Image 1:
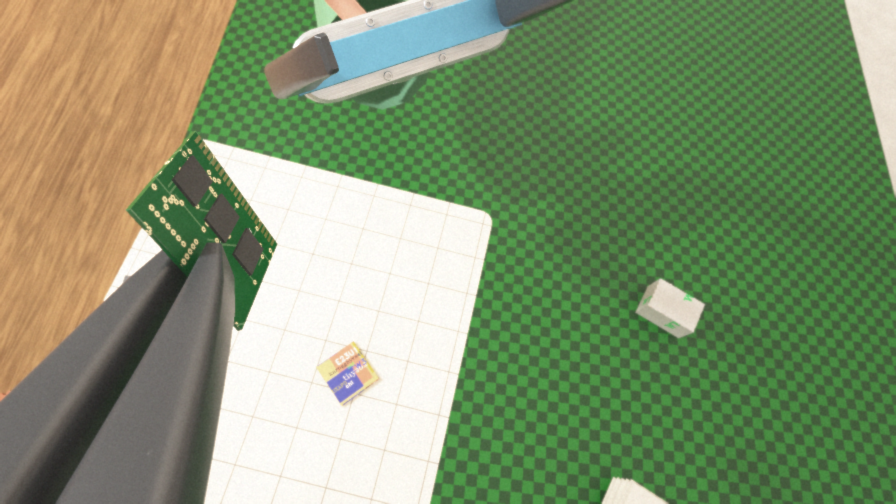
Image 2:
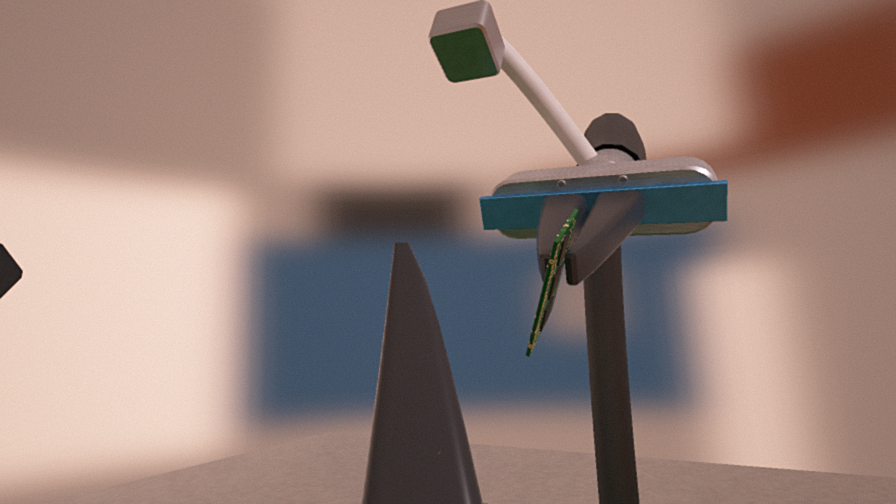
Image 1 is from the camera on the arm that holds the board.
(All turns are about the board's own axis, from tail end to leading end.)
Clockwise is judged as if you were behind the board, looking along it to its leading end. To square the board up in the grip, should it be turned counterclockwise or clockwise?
clockwise
